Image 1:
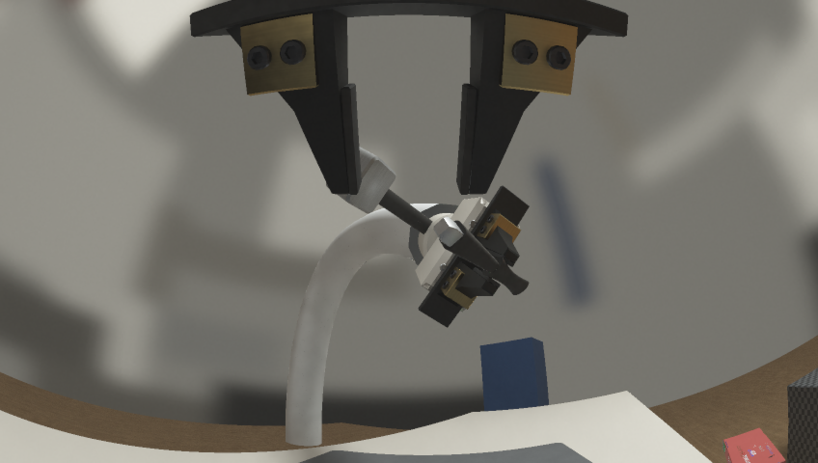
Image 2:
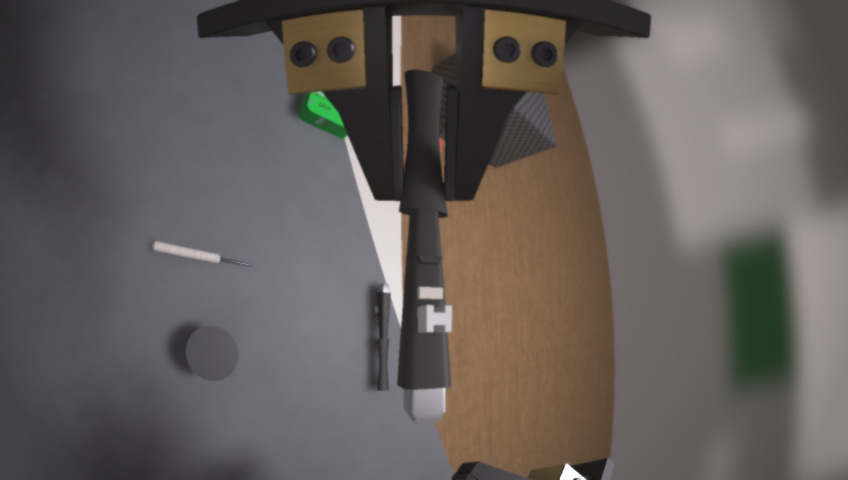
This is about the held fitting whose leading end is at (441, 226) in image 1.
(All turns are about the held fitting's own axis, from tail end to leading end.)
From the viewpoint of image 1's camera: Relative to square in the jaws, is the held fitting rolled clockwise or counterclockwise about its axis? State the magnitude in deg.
Clockwise, 19°
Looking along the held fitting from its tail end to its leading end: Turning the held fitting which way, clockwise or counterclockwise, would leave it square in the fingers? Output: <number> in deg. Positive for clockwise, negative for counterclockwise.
19
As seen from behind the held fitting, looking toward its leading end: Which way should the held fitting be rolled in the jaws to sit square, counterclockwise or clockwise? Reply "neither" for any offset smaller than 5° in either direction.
Clockwise
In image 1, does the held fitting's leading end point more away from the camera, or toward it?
Toward
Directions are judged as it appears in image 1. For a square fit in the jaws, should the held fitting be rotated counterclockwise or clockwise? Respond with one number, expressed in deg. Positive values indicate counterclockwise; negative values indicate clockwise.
19
